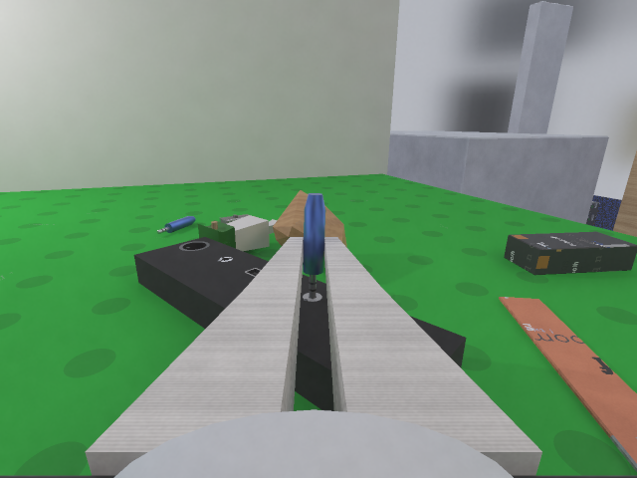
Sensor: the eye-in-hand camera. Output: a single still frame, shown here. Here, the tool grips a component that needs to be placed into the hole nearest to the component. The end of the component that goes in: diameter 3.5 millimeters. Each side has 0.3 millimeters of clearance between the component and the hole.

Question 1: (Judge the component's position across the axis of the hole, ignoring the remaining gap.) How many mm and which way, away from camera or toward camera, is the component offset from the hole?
3 mm toward the camera.
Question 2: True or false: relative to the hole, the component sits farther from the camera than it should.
False
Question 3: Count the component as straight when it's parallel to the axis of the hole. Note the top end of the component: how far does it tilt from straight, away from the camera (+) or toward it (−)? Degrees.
2°
